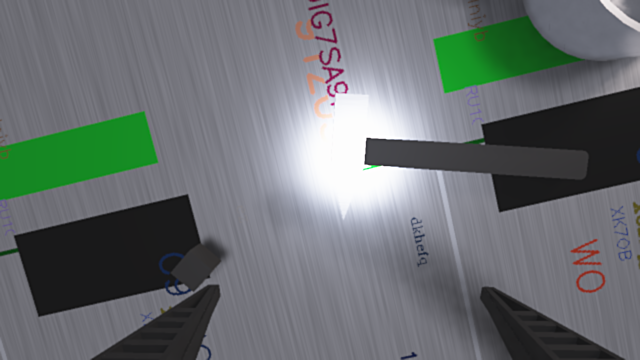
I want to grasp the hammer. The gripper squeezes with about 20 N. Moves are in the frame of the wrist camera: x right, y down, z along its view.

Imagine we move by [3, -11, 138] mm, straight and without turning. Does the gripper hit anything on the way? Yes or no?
Yes

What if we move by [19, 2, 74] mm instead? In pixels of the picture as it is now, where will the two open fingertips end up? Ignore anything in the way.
[288, 251] and [452, 252]

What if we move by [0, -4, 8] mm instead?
[225, 274] and [471, 275]

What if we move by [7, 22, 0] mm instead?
[238, 349] and [499, 352]

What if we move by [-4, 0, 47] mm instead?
[240, 260] and [428, 261]
